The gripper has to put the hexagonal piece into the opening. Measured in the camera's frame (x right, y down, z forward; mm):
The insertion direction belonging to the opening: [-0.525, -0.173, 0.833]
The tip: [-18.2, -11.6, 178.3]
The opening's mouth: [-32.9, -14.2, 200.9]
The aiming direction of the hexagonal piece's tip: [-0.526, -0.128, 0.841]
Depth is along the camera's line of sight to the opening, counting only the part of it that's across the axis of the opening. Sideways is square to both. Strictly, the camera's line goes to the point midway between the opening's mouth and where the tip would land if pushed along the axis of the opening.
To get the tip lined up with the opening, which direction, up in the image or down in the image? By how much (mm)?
Down, 2 mm

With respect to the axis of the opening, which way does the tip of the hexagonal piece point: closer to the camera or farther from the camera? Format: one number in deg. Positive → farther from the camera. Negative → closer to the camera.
1

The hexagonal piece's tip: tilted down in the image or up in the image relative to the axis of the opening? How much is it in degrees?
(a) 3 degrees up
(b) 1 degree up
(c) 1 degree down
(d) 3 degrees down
d
